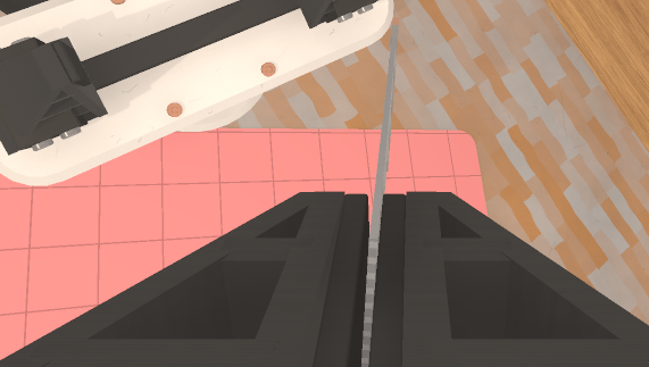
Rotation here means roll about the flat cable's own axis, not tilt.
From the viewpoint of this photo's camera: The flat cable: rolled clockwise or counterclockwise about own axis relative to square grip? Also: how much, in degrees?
4.6° clockwise
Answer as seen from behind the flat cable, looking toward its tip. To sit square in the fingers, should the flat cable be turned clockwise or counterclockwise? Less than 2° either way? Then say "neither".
Counterclockwise
